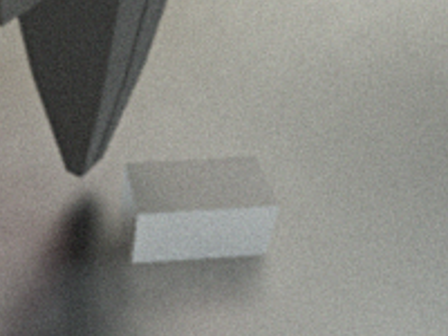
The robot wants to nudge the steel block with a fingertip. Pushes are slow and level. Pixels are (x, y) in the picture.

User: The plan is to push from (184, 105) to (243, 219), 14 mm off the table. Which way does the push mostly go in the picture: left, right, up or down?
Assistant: down

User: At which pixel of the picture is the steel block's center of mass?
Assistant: (194, 208)

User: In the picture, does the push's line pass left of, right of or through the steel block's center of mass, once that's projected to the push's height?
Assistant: Right of it

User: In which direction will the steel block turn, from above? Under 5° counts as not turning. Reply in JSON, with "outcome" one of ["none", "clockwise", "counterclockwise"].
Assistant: {"outcome": "clockwise"}
